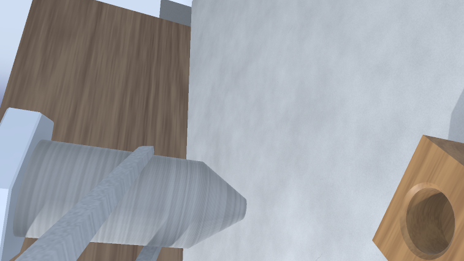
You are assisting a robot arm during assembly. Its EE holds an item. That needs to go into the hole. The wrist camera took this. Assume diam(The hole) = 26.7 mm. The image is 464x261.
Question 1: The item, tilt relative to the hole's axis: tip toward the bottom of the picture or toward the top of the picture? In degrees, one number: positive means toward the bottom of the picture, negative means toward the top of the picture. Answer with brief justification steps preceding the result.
Tip at (243, 209)
50 mm back along its center line: (71, 190)
If it were straight, that would be at (69, 197)
The difference has a component of 6.5 px toward the top of the picture
At about 3.86 px/mm, that's 6.5 / 3.86 = 1.7 mm
Its back end leans asin(1.7 / 50) = 2° that way, so its tip points toward the bottom of the picture
Final answer: 2
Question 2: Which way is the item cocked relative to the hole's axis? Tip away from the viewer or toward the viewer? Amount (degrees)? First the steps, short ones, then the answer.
If it were straight, the item would be seen about 65° from end-on
It's seen about 76° from end-on
Its back end leans 76 - 65 = 11° away from the viewer, so its tip points toward the viewer
Final answer: Toward, 11°
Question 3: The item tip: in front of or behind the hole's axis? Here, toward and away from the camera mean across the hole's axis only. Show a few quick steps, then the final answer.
Tip at (243, 209), hole at (425, 220)
Gap along the axis ≈ 81.5 mm
Pushed straight in, it lands at (423, 221)
Its miss has a component of 1.7 px away from the viewer
Scale that way ≈ 1.82 px/mm
Offset = 1.7 / 1.82 = 0.9 mm
Final answer: Behind
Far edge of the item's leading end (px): (241, 208)
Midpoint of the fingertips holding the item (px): (153, 193)
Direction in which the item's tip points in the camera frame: [0.92, 0.20, 0.35]
